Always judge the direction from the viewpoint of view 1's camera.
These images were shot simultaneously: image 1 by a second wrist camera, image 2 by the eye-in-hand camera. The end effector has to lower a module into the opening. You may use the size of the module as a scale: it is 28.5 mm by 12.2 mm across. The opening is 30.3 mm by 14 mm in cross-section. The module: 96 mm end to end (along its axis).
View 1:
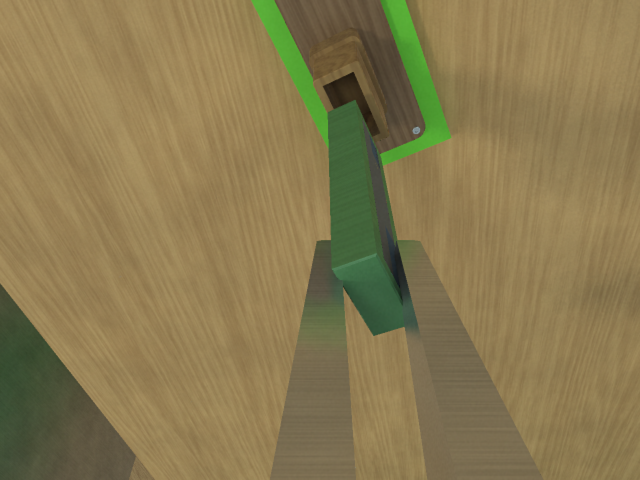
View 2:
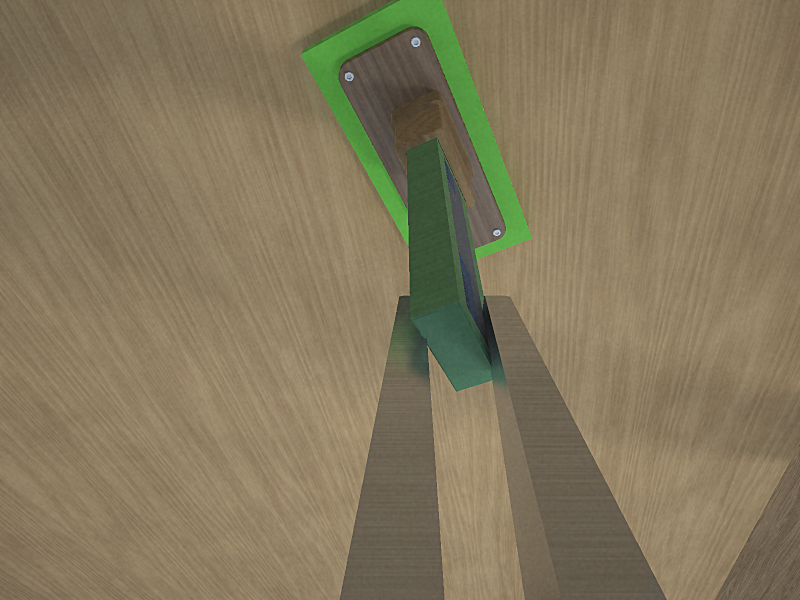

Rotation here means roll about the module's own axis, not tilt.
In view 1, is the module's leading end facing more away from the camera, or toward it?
Away
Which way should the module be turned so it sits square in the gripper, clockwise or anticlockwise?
Clockwise
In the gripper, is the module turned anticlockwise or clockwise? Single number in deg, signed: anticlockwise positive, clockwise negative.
26
